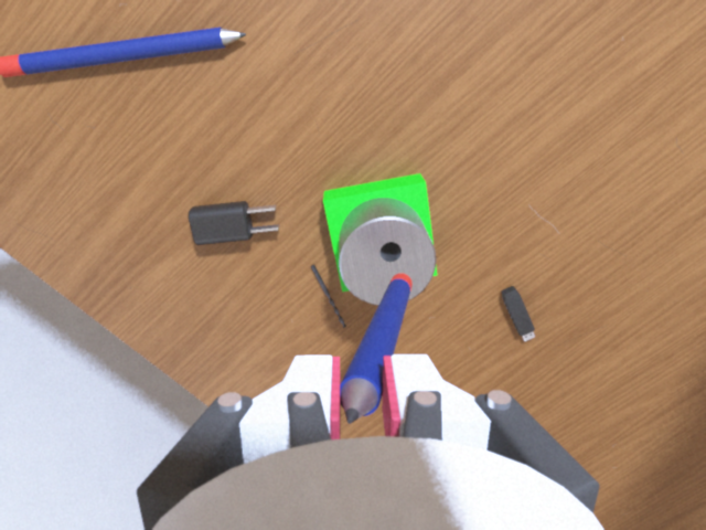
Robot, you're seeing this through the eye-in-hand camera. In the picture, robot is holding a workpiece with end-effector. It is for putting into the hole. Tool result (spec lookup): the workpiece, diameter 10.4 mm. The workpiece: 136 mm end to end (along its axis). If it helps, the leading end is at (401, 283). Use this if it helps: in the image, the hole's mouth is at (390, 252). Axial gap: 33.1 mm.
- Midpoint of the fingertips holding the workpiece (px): (361, 382)
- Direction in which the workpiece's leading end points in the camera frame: [0.17, -0.18, 0.97]
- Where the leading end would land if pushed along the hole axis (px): (394, 256)
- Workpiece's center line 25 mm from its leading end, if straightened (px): (408, 308)
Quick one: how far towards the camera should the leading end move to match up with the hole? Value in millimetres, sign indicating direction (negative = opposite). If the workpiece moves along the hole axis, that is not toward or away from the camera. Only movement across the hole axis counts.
3.1
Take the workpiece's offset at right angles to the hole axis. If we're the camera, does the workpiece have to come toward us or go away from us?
toward us
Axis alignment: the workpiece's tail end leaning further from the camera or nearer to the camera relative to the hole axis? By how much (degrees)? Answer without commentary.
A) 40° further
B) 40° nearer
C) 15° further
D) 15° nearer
D
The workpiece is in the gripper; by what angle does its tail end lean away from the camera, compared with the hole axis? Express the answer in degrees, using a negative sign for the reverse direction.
-15
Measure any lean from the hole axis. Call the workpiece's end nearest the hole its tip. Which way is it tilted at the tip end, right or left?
right
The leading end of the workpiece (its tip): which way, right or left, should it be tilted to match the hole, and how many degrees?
Left, 8°
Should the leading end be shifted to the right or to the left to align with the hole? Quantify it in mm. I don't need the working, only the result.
1.1 mm left
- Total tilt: 17°
